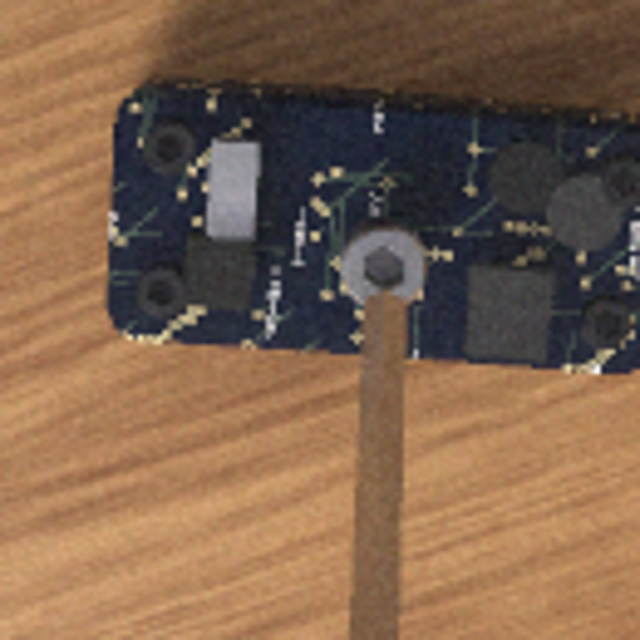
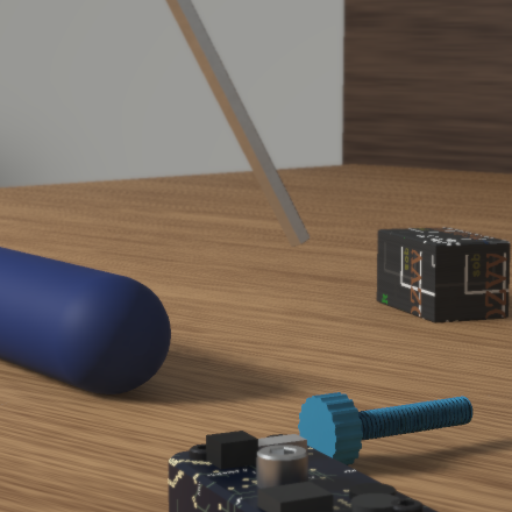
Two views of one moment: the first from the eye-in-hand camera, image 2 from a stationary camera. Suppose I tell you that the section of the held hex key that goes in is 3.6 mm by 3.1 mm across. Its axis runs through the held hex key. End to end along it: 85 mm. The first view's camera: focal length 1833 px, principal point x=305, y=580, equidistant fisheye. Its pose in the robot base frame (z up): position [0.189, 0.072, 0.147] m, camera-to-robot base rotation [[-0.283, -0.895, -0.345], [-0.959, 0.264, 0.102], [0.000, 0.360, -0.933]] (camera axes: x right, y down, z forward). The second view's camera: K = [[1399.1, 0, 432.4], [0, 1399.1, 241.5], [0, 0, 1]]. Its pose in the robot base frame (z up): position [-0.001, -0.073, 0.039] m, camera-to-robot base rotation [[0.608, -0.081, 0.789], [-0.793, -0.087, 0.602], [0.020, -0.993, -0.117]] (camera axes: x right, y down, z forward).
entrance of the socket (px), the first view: x=384, y=269
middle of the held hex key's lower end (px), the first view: x=384, y=306
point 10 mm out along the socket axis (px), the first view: x=389, y=291
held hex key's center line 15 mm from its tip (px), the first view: x=380, y=449
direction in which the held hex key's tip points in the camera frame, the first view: [0.05, -0.76, 0.65]
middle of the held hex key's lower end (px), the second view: x=300, y=241
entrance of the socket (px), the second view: x=282, y=450
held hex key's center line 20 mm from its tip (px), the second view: x=243, y=129
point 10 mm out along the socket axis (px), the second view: x=283, y=388
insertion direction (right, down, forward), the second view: [-0.02, 0.99, 0.12]
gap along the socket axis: 32.7 mm
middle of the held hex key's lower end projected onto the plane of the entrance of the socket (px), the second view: x=299, y=445
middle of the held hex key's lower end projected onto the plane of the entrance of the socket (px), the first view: x=369, y=229
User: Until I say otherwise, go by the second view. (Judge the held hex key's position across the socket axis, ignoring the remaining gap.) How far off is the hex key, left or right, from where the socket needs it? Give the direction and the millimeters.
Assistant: 2.6 mm right
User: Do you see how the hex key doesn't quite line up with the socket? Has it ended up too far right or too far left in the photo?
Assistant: It's ended up too far right.
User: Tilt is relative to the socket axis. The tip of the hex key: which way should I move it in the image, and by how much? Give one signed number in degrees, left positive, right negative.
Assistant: 26°
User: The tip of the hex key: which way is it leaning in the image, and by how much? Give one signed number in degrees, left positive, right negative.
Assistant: -26°
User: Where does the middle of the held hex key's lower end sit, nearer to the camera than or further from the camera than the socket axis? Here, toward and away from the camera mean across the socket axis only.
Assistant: further
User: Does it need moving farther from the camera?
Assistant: No.
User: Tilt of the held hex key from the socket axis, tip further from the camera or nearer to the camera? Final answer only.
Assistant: further
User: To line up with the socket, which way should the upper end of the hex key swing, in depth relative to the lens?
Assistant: Away from the lens
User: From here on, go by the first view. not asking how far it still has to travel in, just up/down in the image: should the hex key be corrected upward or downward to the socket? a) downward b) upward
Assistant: a
